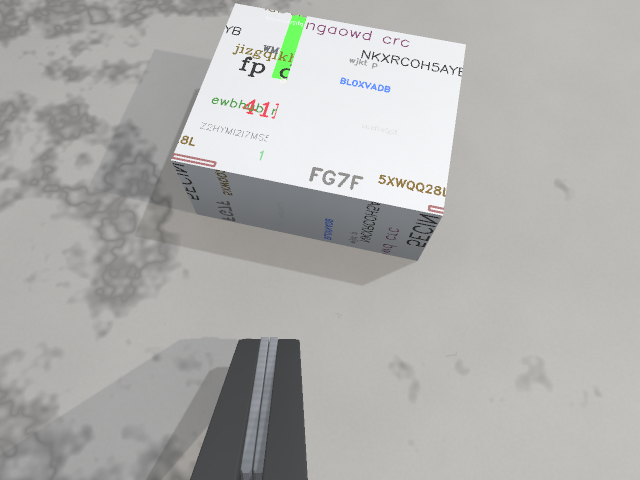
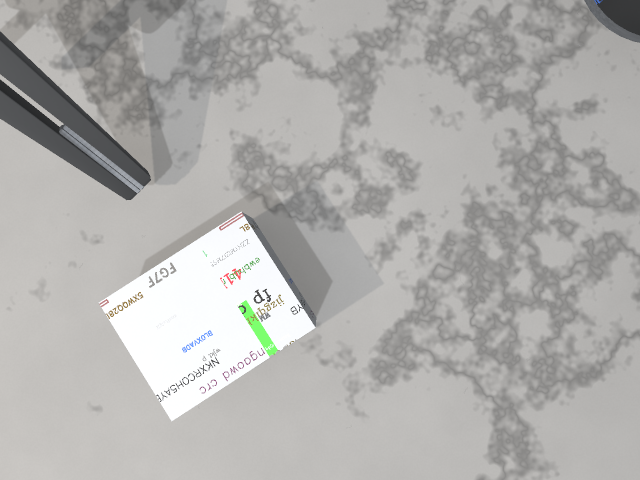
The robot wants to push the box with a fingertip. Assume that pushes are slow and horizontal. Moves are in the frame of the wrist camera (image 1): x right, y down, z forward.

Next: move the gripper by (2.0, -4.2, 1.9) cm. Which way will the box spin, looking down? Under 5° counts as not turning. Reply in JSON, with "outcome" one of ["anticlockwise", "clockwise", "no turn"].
{"outcome": "anticlockwise"}

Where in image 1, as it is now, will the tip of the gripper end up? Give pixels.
(349, 187)

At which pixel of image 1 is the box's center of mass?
(326, 132)

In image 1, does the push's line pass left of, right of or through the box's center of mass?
Right of it

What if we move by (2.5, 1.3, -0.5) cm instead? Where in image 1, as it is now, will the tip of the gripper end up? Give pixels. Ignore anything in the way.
(374, 413)

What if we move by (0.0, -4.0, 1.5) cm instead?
(275, 192)

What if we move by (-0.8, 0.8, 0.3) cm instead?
(240, 380)
